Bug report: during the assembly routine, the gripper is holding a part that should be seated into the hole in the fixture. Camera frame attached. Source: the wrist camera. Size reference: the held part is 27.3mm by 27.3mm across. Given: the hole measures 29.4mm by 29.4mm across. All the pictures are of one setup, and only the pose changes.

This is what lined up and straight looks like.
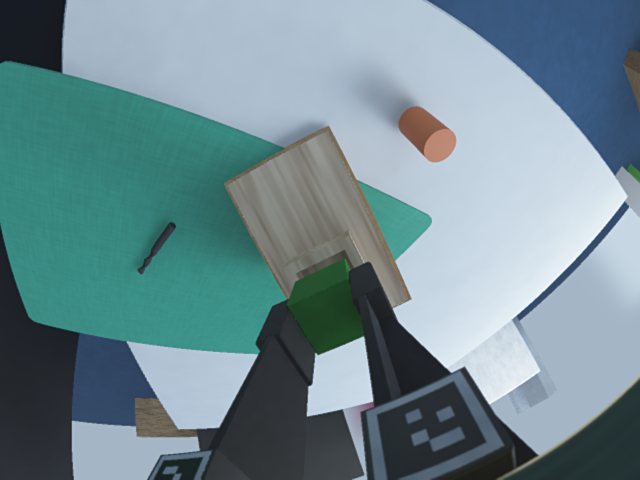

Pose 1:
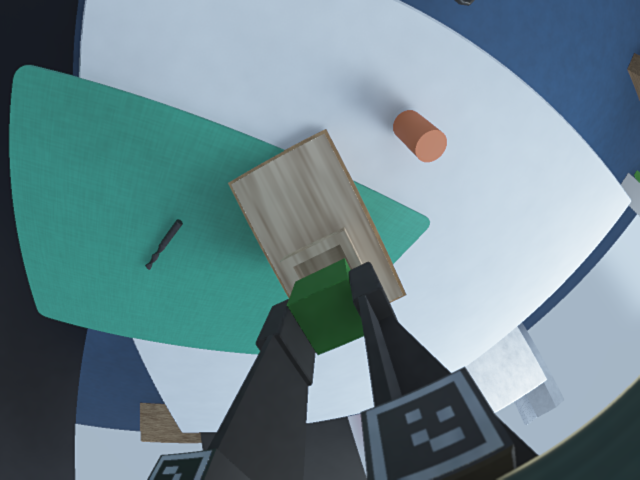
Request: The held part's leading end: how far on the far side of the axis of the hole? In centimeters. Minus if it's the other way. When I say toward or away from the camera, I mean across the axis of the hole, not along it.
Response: 0.12
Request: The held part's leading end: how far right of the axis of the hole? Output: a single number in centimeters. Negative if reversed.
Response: 0.31
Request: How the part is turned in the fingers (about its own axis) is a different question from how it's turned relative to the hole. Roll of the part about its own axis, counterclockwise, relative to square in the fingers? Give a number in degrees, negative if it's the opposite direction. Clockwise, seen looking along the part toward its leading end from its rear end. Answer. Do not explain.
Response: 0
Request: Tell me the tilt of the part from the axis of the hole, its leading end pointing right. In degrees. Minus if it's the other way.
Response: -2

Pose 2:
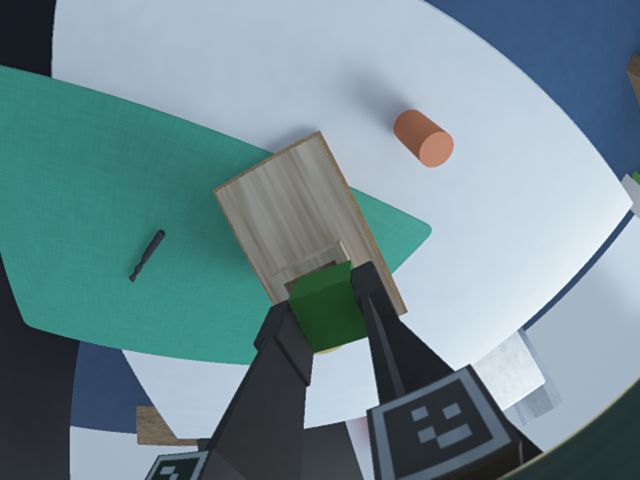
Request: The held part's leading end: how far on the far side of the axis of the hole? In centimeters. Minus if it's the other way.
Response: -0.34
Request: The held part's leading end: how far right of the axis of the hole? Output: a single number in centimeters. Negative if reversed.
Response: 0.64
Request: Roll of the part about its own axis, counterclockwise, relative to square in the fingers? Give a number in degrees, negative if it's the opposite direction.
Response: -5
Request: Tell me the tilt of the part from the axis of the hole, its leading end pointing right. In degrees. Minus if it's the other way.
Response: 3
